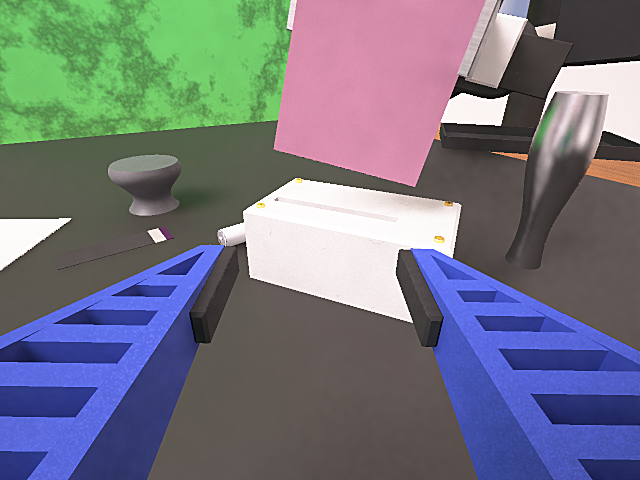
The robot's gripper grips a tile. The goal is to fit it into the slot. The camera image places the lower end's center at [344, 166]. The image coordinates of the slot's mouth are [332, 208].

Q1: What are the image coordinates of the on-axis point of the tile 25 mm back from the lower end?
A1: [362, 98]

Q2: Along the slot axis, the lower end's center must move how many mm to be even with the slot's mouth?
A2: 20.3 mm

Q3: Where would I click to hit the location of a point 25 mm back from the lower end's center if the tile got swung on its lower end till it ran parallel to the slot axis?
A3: [347, 96]

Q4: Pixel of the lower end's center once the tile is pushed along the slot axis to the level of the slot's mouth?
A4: [342, 215]

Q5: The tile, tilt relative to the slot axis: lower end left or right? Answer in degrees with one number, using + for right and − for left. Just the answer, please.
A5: -12

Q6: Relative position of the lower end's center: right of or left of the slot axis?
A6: Right

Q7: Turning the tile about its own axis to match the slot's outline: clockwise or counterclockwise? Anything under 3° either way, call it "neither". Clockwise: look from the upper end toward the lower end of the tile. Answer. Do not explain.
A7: Clockwise

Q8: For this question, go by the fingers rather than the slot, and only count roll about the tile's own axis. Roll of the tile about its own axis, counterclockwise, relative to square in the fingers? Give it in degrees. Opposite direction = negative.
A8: 16

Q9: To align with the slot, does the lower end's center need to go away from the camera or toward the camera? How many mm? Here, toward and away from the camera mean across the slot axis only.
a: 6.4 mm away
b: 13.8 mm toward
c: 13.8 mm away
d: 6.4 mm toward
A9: a

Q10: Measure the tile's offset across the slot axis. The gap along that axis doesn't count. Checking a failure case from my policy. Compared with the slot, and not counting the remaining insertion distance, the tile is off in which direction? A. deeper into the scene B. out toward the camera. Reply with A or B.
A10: B

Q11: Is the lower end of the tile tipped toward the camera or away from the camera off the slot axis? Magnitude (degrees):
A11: 1° away
